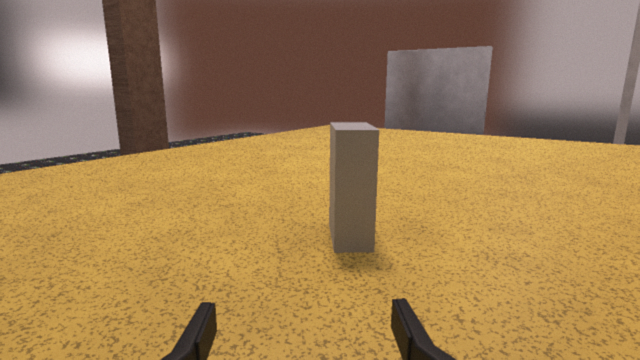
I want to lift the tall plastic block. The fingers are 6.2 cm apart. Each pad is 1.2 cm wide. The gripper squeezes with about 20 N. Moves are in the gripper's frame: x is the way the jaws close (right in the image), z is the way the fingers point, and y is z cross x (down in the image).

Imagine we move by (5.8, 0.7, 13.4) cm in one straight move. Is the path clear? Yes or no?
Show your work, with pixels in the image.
Path of the gripper's tip: (304, 314) to (386, 211)
Height above the table: 4.8 cm to 4.1 cm
Nothing is in the way.
Answer: Yes
